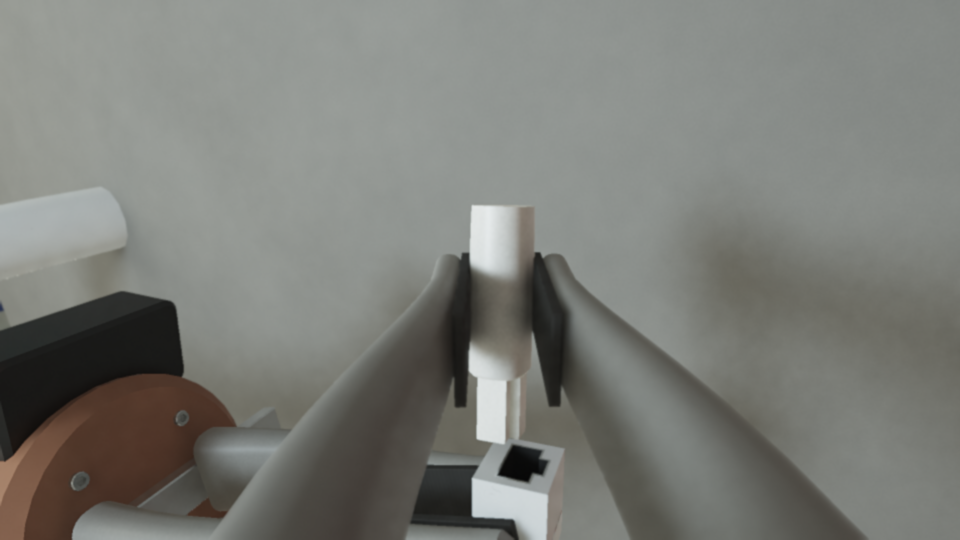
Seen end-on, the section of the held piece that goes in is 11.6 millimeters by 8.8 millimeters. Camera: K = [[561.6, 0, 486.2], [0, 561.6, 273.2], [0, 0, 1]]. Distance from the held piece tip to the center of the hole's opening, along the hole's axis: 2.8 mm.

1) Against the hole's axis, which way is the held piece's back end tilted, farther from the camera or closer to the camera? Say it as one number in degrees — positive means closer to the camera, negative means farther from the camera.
-9

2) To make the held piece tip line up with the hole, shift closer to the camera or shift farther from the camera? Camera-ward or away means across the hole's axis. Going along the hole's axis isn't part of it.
Closer

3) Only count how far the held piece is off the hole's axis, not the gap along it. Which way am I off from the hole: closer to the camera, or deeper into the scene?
Deeper into the scene.

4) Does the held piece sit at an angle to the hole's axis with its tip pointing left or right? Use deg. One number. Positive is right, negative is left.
-1

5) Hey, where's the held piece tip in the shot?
(499, 432)

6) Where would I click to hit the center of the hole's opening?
(520, 462)

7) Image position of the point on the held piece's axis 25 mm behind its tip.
(501, 327)

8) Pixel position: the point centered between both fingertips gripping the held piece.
(501, 287)

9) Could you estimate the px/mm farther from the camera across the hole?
2.8

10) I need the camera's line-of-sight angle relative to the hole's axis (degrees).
55

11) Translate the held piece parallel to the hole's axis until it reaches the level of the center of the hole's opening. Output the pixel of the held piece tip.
(499, 442)

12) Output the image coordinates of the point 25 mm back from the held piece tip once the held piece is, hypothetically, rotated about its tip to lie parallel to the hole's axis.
(499, 332)
